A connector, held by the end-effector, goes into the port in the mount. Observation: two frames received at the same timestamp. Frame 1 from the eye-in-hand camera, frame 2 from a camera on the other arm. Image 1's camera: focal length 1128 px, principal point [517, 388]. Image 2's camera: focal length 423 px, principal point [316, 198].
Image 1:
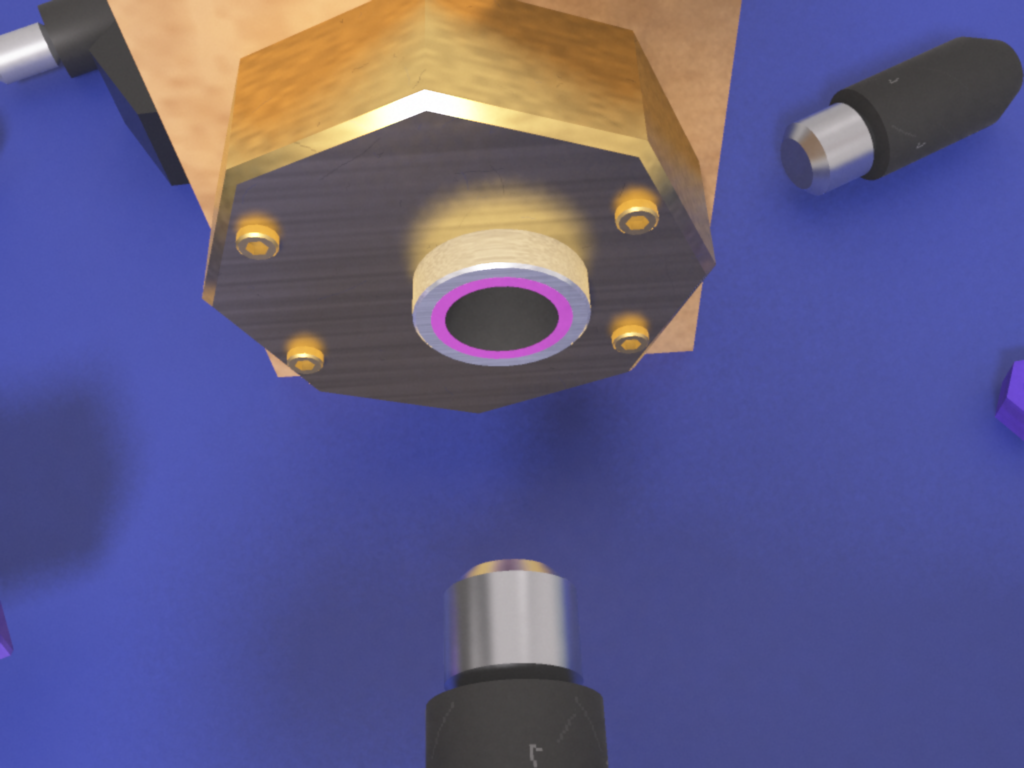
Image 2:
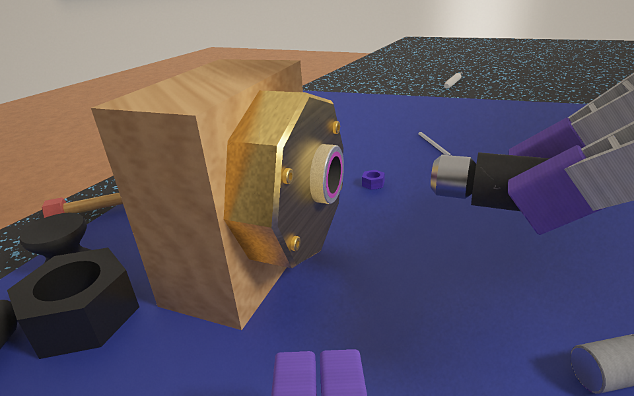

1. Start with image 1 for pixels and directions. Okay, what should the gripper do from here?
Shift the connector 5 mm away from the camera. Then guide it straight in.
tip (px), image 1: [509, 577]
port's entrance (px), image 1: [501, 320]
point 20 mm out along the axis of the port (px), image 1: [507, 456]
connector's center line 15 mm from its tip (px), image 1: [515, 715]
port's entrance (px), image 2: [334, 174]
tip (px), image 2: [432, 174]
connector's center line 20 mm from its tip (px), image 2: [493, 180]
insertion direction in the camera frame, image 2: [-0.92, -0.13, 0.36]
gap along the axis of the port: 37 mm
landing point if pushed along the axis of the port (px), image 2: [334, 163]
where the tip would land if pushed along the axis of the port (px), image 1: [499, 298]
